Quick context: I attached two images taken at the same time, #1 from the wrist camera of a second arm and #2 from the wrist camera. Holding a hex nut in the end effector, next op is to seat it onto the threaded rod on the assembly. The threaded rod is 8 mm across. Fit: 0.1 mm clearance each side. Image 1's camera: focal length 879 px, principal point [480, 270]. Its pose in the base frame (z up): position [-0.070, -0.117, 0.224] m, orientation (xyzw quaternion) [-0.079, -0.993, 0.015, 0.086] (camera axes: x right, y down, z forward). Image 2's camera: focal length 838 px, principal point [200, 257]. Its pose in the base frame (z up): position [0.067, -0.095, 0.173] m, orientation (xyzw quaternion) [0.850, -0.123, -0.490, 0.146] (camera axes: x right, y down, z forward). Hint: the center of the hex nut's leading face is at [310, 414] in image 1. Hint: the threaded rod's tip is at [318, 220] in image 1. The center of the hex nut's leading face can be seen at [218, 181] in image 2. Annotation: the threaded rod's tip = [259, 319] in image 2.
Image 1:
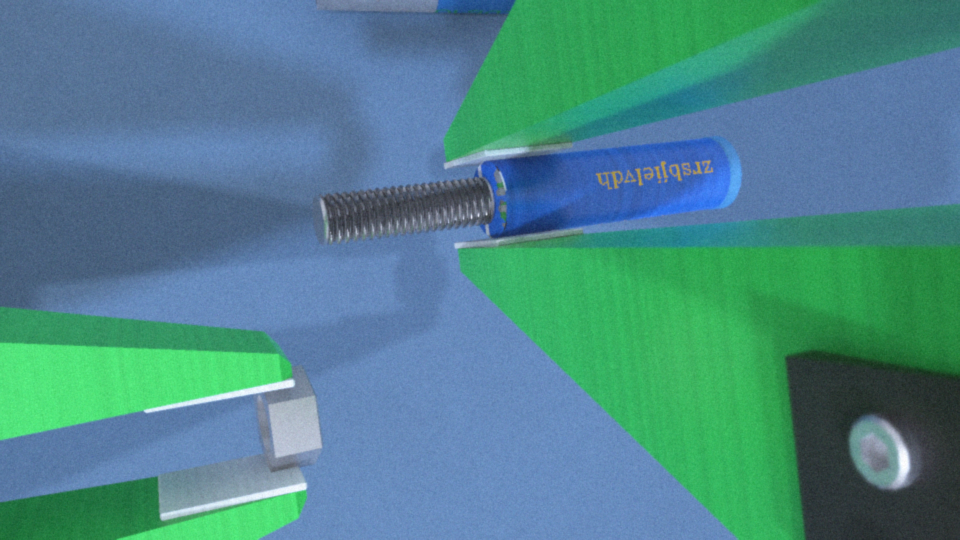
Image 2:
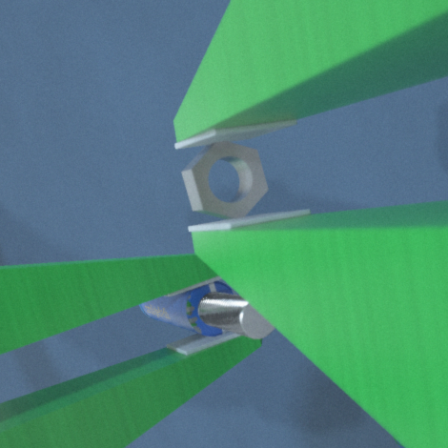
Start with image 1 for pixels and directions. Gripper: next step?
Move the hex nut 28.1 mm toward the top of the picture. Then push it straight on.
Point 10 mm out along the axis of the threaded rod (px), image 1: [250, 228]
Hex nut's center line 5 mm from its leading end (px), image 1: [276, 421]
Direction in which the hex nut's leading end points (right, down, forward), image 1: [0.91, -0.14, 0.40]
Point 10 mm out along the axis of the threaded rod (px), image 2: [279, 323]
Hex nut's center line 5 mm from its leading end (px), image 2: [227, 180]
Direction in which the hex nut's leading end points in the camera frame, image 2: [-0.29, -0.03, 0.96]
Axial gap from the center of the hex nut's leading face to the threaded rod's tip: 5.6 mm
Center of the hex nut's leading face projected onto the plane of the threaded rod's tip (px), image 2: [208, 184]
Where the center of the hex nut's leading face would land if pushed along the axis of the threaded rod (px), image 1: [347, 406]

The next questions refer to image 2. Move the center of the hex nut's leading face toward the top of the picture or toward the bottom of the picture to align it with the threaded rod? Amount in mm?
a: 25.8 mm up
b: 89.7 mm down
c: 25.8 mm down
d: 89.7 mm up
c

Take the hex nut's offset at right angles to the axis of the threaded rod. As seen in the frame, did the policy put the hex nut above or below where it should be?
Above
